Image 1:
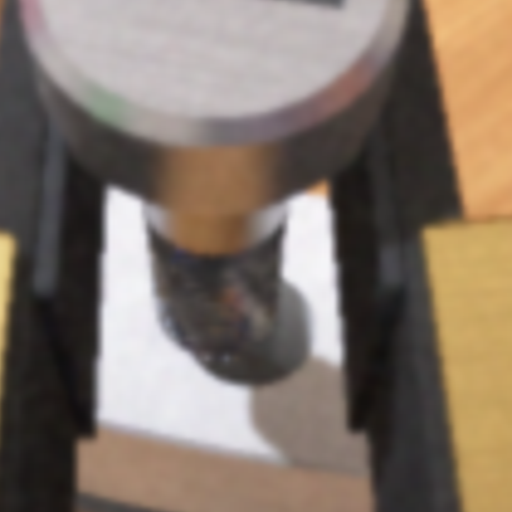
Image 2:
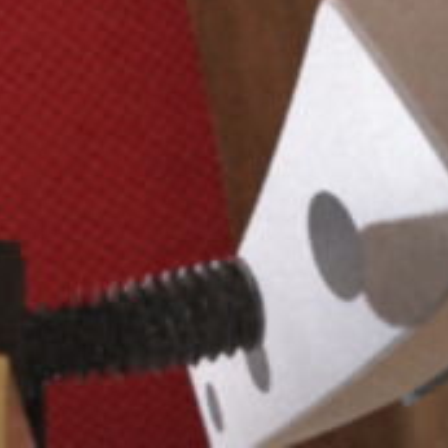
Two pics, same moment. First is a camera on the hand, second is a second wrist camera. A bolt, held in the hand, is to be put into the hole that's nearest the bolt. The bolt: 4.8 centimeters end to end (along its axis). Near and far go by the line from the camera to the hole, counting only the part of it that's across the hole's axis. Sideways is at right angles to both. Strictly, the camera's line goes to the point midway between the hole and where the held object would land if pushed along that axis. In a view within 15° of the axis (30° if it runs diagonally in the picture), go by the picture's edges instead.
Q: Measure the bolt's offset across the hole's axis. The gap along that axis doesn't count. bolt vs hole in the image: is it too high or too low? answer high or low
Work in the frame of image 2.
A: low
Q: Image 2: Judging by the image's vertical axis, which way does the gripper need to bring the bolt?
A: Up
